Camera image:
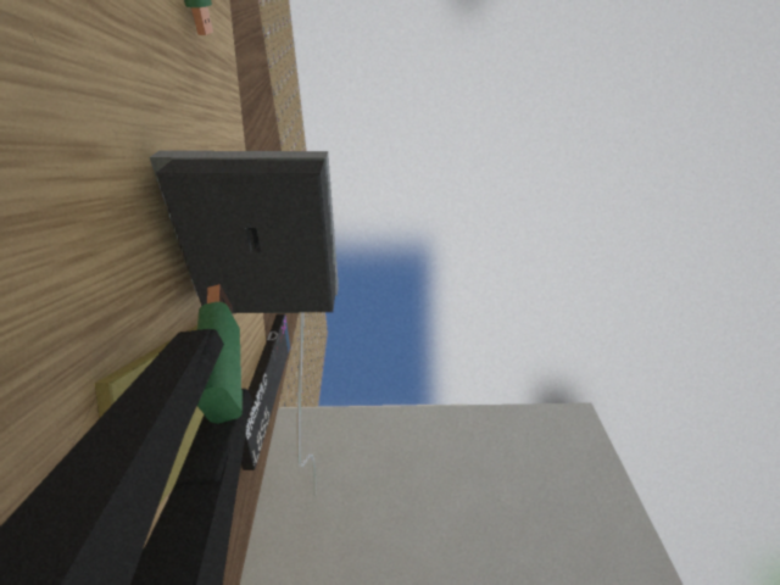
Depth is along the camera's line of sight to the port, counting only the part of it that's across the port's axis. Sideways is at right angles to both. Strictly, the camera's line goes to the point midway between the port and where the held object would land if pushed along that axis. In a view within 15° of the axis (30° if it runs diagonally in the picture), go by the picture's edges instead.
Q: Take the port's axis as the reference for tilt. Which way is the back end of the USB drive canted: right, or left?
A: It's canted right.

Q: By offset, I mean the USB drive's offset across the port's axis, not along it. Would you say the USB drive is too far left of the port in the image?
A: Yes

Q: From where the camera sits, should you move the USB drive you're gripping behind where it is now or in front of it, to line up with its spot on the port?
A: In front

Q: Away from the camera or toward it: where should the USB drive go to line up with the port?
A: Toward it

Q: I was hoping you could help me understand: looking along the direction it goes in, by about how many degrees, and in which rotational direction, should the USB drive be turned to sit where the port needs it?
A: 7.8° clockwise

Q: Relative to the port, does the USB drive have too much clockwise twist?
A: No.

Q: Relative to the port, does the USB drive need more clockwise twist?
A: Yes.
